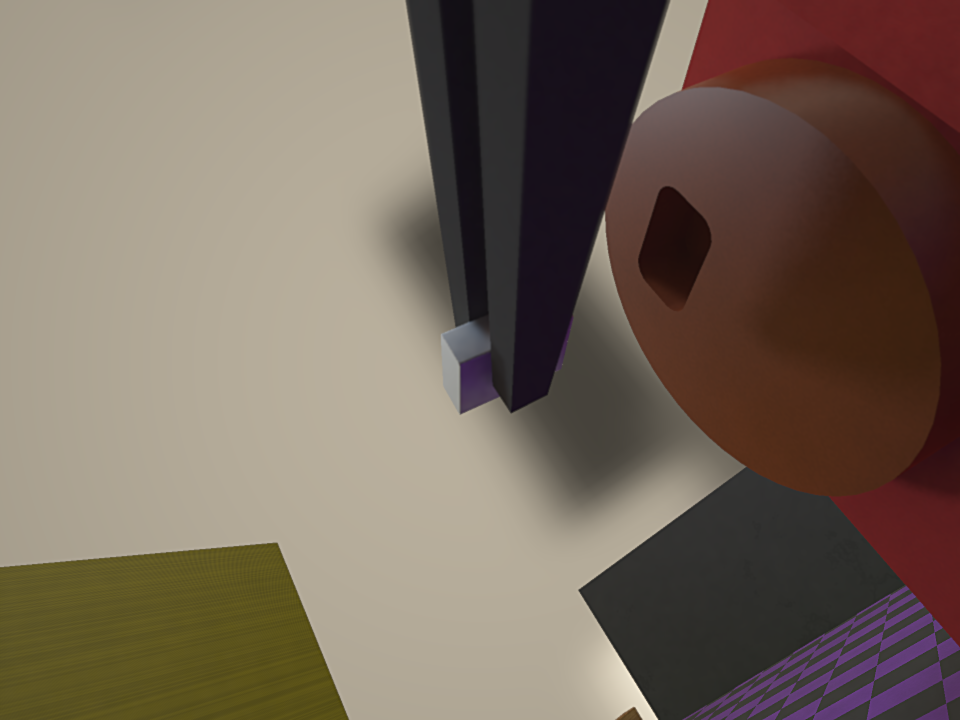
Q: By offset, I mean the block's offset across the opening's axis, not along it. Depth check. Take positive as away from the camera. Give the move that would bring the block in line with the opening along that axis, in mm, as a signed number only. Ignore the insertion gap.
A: -6.6
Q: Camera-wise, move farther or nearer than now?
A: Nearer
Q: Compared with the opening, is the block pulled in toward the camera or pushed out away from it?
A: Pushed out
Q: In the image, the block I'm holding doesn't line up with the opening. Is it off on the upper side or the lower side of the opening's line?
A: lower
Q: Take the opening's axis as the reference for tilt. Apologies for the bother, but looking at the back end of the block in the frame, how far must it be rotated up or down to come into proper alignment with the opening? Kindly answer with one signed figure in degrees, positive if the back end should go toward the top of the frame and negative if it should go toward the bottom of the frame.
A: -2°
